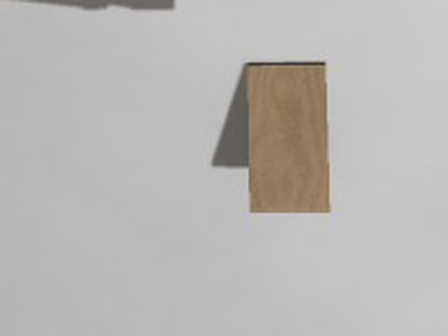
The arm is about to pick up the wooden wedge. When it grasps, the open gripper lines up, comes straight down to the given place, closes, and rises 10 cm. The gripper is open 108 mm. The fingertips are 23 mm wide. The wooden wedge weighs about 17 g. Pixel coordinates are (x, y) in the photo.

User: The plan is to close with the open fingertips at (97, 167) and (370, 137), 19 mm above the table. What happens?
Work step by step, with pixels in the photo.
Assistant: Way in: clear.
The fingers overlap it by 9 mm from their tips.
Width at the pads: 31 mm
Once gripped, the pads press on it head-on.
Weight: about 17 g
Center of mass: (287, 144), 2 mm horizontally from the middle of where it's gripped
The pads can hold that.
Answer: It's held firmly, and lifts cleanly.
